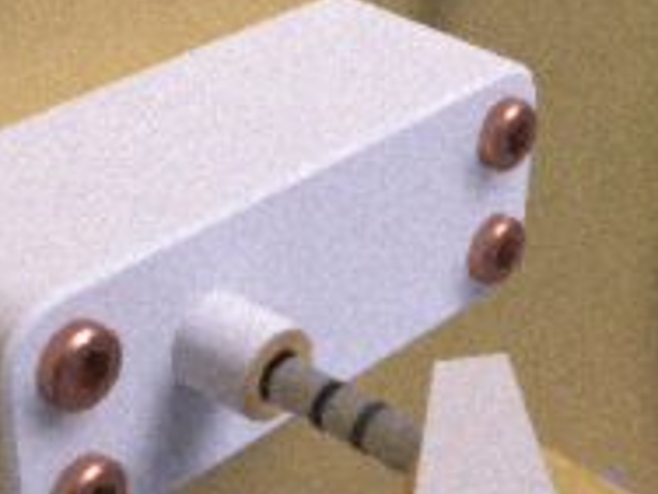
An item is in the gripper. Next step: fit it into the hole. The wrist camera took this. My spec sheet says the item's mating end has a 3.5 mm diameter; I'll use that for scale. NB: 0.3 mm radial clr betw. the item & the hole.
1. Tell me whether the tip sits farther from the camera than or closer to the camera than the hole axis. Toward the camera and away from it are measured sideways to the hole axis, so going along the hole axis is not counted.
Closer
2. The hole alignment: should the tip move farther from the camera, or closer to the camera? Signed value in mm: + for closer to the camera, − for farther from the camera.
-3
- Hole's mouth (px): (277, 375)
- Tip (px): (280, 378)
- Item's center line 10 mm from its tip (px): (395, 440)
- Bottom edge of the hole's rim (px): (263, 401)
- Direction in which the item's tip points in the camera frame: [-0.79, -0.41, 0.46]
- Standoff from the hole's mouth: 2 mm
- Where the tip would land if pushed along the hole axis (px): (257, 365)
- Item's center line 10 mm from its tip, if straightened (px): (395, 440)
